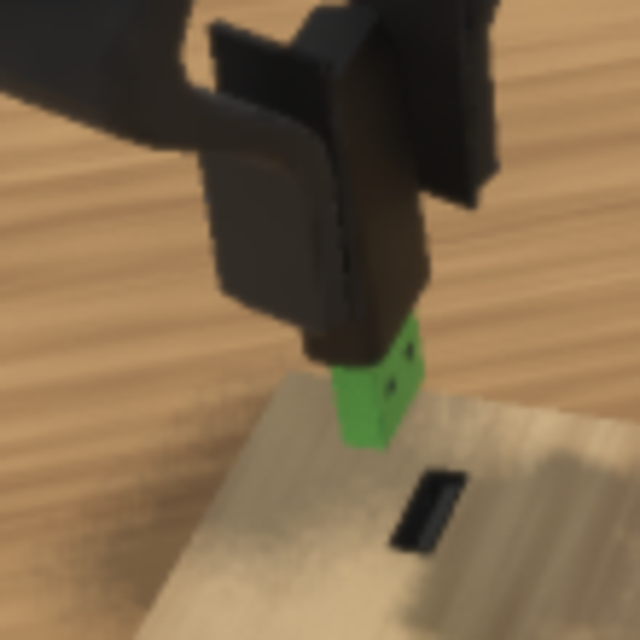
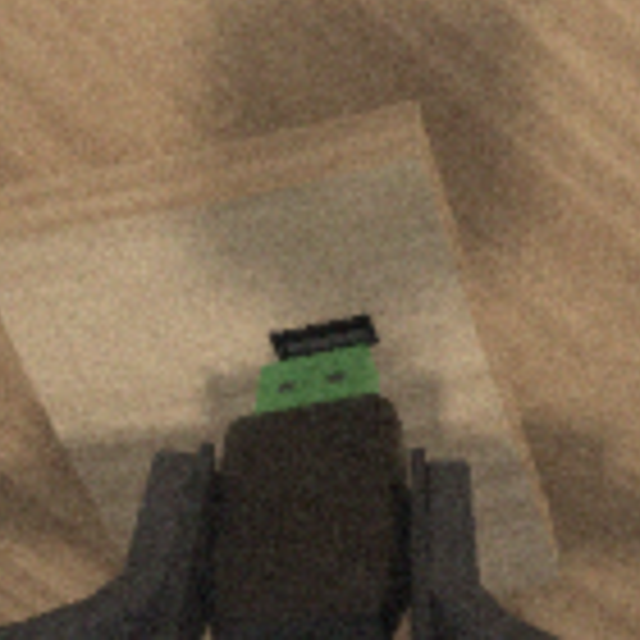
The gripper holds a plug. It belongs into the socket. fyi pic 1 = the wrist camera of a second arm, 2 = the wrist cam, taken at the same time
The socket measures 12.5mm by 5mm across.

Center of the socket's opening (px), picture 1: (428, 510)
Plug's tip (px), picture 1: (385, 410)
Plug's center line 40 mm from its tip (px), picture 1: (329, 71)
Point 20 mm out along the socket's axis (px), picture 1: (409, 360)
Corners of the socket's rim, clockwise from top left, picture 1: (425, 466), (471, 473), (432, 556), (384, 548)
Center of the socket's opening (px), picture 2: (324, 339)
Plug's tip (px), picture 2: (319, 369)
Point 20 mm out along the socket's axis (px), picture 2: (316, 441)
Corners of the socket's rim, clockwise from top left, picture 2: (267, 333), (369, 312), (381, 344), (279, 364)
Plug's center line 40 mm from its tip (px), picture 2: (302, 621)
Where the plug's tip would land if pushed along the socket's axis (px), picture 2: (324, 313)
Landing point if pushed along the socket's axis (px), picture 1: (396, 497)
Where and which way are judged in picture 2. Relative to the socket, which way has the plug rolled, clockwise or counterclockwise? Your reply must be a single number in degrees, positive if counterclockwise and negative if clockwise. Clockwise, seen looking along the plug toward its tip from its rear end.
0
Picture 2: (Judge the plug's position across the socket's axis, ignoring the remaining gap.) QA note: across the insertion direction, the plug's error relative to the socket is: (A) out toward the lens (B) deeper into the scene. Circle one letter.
A
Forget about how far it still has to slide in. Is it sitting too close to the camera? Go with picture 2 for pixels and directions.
Yes
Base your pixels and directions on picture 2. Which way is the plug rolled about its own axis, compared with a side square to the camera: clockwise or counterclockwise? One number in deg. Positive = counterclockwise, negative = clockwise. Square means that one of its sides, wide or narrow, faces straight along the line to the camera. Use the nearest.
20
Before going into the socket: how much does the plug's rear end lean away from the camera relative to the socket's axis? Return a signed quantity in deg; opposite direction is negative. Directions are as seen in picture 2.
-2
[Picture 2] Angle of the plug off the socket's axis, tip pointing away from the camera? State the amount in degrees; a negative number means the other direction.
2
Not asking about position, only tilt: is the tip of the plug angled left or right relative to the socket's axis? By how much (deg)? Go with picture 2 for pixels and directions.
0°
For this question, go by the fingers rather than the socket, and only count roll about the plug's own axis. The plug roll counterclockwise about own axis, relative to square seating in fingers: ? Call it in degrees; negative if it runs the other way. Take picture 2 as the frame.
15
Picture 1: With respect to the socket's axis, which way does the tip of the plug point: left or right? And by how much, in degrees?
Right, 1°
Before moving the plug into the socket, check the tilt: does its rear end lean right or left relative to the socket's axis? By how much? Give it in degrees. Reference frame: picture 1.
Left, 1°
